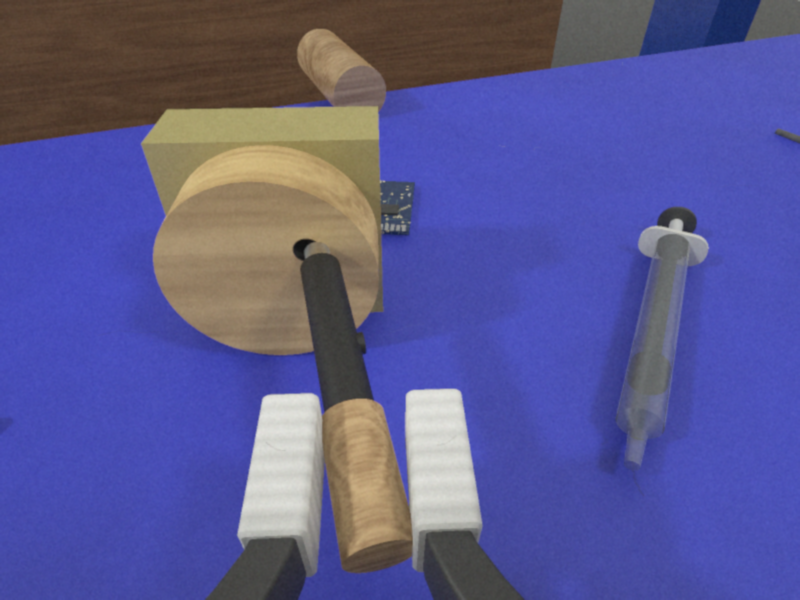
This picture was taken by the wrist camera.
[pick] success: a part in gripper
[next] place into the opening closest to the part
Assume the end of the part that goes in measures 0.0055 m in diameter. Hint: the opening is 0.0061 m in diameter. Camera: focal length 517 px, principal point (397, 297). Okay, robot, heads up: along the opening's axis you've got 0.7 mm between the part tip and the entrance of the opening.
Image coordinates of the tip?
(316, 251)
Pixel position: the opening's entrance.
(307, 250)
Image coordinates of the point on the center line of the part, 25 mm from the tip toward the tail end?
(334, 335)
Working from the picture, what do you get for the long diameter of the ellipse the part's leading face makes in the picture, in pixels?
25
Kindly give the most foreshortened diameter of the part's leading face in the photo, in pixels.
19
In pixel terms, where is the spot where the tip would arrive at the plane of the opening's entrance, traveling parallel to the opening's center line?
(316, 249)
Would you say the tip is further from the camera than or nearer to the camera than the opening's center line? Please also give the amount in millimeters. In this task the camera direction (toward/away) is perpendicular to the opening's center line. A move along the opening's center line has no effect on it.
0.7 mm nearer
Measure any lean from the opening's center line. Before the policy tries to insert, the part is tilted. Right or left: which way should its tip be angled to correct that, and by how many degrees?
Right, 12 degrees
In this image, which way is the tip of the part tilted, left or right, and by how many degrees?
Left, 12 degrees
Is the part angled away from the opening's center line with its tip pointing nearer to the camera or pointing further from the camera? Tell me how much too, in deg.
2 deg nearer
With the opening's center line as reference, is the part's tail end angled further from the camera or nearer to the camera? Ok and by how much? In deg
2 deg further
